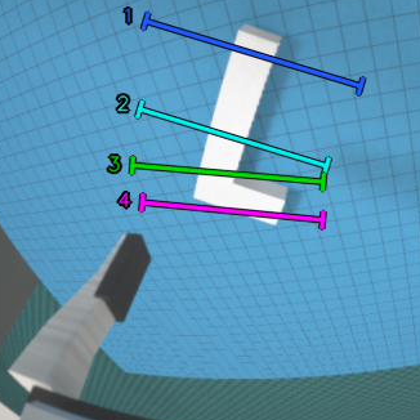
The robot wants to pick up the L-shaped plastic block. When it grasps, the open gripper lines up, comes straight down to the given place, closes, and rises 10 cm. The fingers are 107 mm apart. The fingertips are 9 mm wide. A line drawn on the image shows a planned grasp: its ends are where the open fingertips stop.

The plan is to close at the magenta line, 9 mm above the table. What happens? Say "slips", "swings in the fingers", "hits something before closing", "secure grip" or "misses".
slips
